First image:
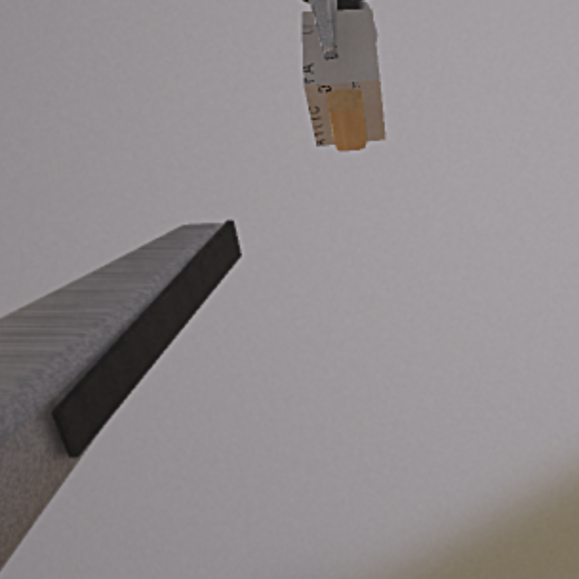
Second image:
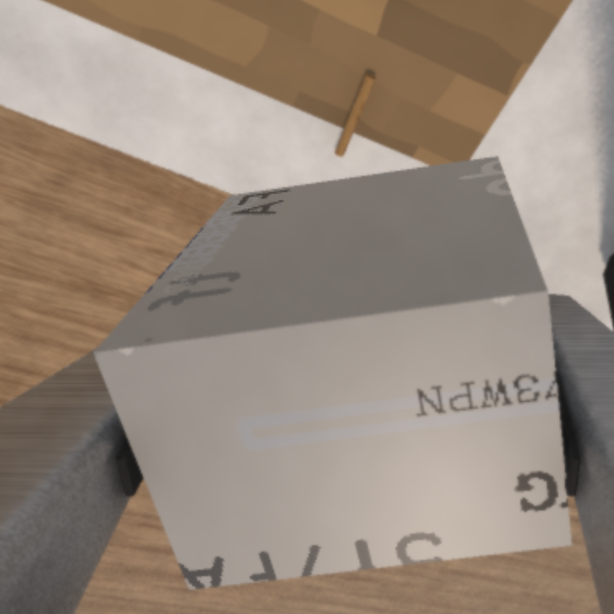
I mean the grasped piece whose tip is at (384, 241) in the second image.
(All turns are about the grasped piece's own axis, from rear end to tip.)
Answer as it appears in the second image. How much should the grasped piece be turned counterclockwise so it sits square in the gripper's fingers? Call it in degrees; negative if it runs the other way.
-8.5
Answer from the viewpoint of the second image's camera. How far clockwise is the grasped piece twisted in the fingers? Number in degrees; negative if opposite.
-8.5
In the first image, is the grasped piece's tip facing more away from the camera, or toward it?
Toward
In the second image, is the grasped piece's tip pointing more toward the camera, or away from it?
Away
